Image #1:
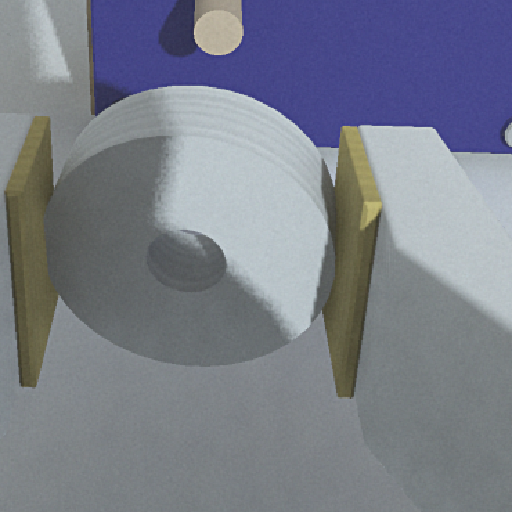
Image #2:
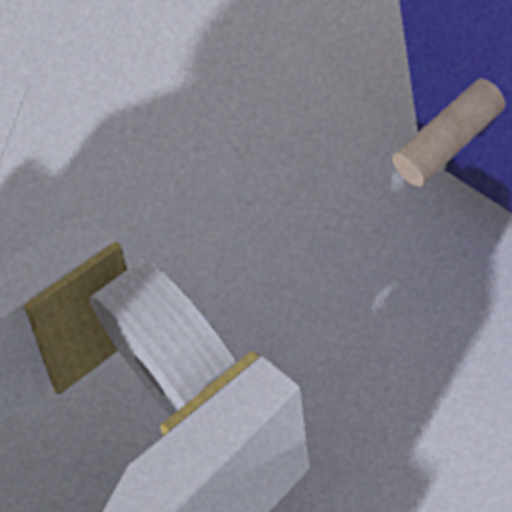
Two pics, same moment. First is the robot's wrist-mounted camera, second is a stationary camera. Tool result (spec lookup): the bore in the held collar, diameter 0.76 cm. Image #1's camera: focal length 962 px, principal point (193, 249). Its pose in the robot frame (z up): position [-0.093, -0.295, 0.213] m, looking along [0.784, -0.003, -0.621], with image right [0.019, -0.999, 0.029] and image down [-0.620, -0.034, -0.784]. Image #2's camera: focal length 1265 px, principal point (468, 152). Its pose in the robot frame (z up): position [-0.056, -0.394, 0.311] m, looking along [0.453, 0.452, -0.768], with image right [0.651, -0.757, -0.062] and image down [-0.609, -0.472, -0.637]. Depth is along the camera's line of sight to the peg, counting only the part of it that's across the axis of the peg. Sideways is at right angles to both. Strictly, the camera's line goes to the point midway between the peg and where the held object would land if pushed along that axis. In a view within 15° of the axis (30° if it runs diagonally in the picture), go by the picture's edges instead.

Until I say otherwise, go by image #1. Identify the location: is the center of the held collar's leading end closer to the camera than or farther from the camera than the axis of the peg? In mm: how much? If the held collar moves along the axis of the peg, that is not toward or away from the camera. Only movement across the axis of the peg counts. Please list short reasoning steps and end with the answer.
Image #1: leading end at (197, 205), peg at (218, 33)
Image #2: leading end at (200, 336), peg at (407, 170)
Let g be the gap along the axis, d the offset away from image #1's camera, and s the offset to the right in image #1
s ≈ -2.2 mm
In image #1 it looks 16.9 mm out along the axis: 0.43 g + 0.9 d + 0.02 s = 16.9
In image #2 it looks 38.2 mm out along the axis: 0.91 g + 0.34 d - 0.23 s = 38.2
Solving: g = 41.9 mm, d = -1.2 mm
Answer: closer, 1.2 mm

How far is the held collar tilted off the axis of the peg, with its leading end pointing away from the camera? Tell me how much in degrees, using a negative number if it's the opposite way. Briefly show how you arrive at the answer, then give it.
If it were straight, the held collar would be seen about 36° from end-on
It's seen about 37° from end-on
Its back end leans 37 - 36 = 1° farther from the camera, so its leading end points closer to the camera
Answer: -1

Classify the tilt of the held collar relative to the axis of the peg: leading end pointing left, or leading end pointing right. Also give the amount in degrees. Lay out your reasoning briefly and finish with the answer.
Leading end at (197, 205)
10 mm back along its center line: (184, 269)
If it were straight, that would be at (196, 269)
The difference has a component of 11.6 px left
At about 10.81 px/mm, that's 11.6 / 10.81 = 1.1 mm
Its back end leans asin(1.1 / 10) = 6° that way, so its leading end points right
Answer: right, 6°
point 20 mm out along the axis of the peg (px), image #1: (218, 107)
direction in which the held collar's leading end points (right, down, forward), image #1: [0.13, -0.62, 0.77]
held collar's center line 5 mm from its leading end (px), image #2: (172, 357)
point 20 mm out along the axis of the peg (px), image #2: (319, 251)
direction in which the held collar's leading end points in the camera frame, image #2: [0.73, -0.56, 0.39]
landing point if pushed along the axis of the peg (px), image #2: (397, 158)
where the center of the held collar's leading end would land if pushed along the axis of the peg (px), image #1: (202, 23)
